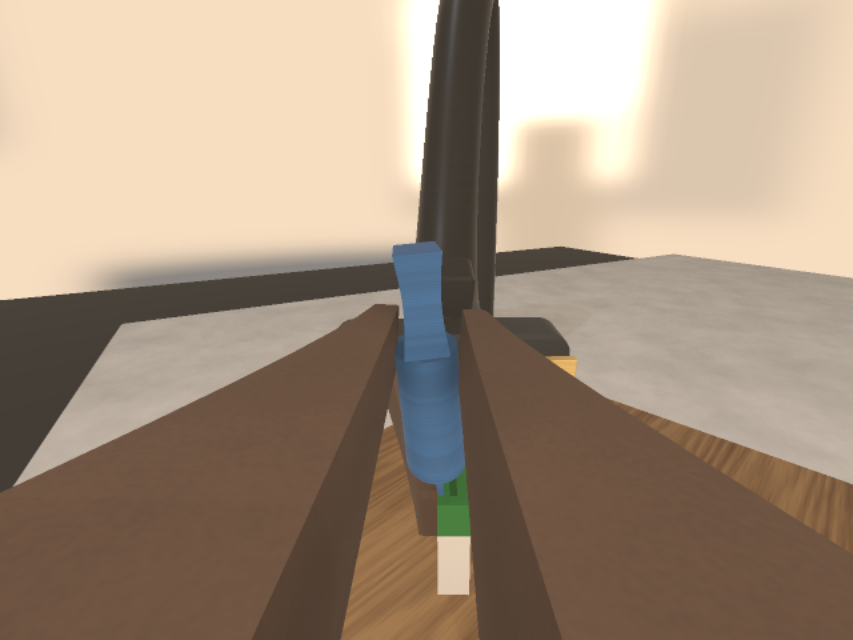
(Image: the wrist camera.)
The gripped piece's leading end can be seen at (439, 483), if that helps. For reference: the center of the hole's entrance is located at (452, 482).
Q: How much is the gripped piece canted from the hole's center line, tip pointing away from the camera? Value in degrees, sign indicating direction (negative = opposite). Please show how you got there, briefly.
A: Tip at (439, 483)
50 mm back along its center line: (422, 319)
If it were straight, that would be at (437, 318)
The difference has a component of 0.1 px further from the camera
At about 1.21 px/mm, that's 0.1 / 1.21 = 0.1 mm
Its back end leans asin(0.1 / 50) = 0° that way
So: 0
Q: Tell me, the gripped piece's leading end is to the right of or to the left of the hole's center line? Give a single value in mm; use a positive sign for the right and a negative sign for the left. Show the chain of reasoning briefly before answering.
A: Tip at (439, 483), hole at (452, 482)
Gap along the axis ≈ 0.7 mm
Pushed straight in, it lands at (439, 484)
Its miss has a component of 13.5 px to the left
Scale that way ≈ 3.43 px/mm
Offset = 13.5 / 3.43 = 3.9 mm
So: -3.9
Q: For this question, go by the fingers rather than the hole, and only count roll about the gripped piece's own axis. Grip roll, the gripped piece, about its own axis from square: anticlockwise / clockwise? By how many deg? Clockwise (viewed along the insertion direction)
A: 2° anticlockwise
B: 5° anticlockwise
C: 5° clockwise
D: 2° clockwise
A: B
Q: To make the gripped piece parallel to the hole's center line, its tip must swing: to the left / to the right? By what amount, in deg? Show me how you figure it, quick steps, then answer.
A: Tip at (439, 483)
50 mm back along its center line: (422, 319)
If it were straight, that would be at (437, 318)
The difference has a component of 15.1 px to the left
At about 3.95 px/mm, that's 15.1 / 3.95 = 3.8 mm
Its back end leans asin(3.8 / 50) = 4° that way, so its tip points to the right
So: Left, 4°
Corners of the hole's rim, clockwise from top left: (448, 470), (455, 470), (457, 495), (449, 495)
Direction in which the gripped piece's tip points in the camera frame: [0.09, 0.95, 0.30]
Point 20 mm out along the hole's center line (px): (452, 422)
